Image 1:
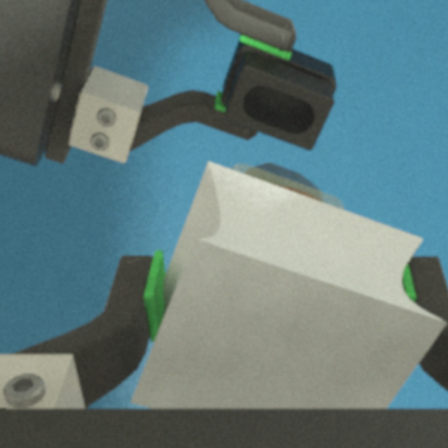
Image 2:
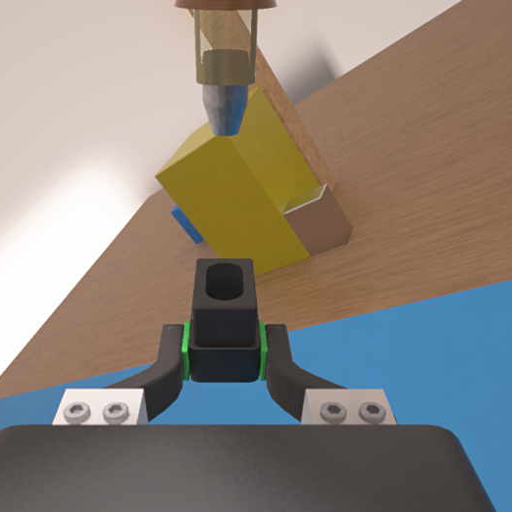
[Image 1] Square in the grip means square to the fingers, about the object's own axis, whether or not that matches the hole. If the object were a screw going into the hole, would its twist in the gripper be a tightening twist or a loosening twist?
It would be a tightening twist of 21.9 degrees.
